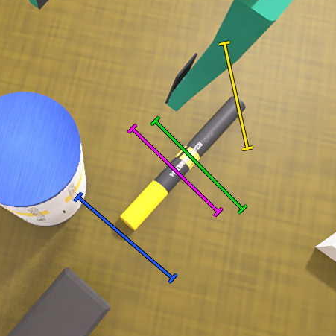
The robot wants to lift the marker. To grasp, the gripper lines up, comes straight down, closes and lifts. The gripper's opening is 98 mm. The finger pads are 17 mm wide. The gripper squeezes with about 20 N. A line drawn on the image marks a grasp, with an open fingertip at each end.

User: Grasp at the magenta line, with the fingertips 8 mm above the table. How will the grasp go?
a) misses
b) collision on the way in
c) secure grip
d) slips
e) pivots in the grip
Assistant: c
